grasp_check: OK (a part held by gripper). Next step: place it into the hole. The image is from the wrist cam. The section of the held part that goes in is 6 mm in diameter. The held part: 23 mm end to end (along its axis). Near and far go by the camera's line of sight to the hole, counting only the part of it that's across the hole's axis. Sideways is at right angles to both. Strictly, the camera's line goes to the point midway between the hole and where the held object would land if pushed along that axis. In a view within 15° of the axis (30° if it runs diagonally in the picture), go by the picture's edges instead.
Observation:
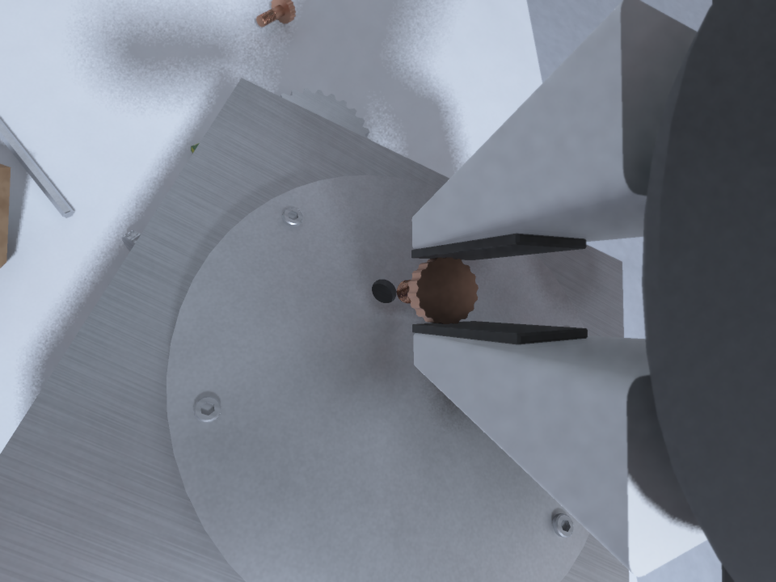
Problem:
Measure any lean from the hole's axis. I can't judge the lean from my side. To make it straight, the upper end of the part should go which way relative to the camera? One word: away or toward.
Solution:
away
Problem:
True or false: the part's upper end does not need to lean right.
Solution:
true
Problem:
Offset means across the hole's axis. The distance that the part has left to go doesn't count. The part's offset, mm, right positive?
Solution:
4 mm
